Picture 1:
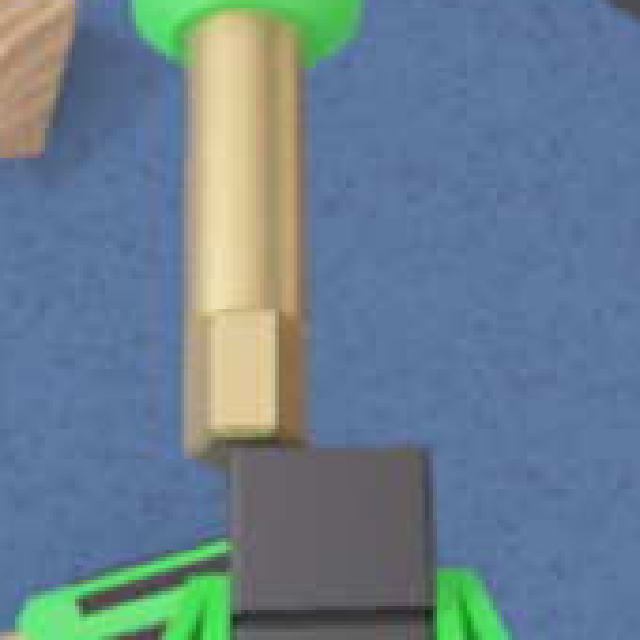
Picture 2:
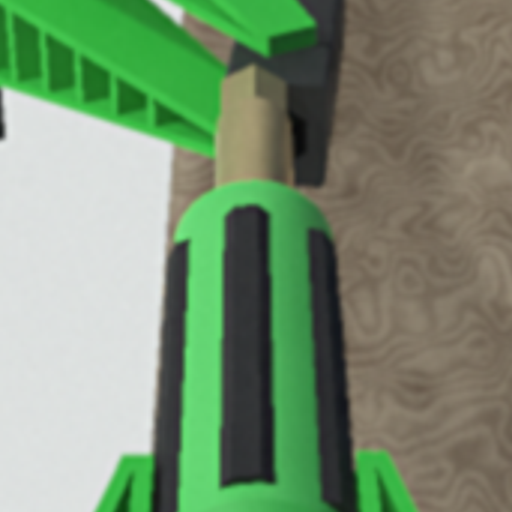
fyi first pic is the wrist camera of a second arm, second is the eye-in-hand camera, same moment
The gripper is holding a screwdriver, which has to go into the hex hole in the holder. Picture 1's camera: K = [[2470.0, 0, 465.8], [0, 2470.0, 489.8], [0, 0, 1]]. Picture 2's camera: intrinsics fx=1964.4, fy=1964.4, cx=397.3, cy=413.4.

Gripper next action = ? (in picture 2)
Tilt the screwdriver's tail end 6° left, pivoting on its tip. Shift the screwdriver 4 mm right and 5 mm away from the camera. Then slide it straight in.
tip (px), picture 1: (247, 455)
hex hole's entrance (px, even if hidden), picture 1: (329, 476)
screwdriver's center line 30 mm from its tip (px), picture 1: (246, 111)
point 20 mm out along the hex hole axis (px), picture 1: (323, 232)
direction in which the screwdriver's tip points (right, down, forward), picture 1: [0.04, 0.91, -0.40]
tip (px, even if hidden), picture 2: (253, 95)
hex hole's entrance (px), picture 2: (274, 135)
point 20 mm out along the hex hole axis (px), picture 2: (260, 209)
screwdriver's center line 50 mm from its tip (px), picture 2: (255, 301)
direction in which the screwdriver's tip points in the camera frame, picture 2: [-0.06, -0.58, 0.81]
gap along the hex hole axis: 1 mm
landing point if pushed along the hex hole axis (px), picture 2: (254, 92)
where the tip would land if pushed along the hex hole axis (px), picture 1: (247, 467)
